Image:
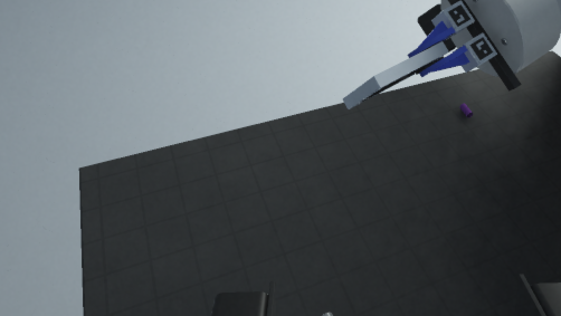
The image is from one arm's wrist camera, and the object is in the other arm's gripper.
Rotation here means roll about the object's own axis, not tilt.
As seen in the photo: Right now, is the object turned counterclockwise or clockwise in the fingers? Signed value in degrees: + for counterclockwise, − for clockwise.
0

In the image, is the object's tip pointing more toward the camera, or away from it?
toward
